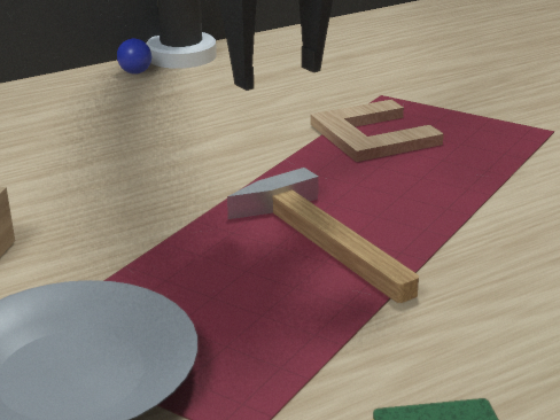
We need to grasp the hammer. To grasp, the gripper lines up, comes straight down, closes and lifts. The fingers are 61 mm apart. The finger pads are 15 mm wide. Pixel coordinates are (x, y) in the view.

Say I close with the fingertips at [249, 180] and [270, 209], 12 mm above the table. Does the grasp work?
Yes.
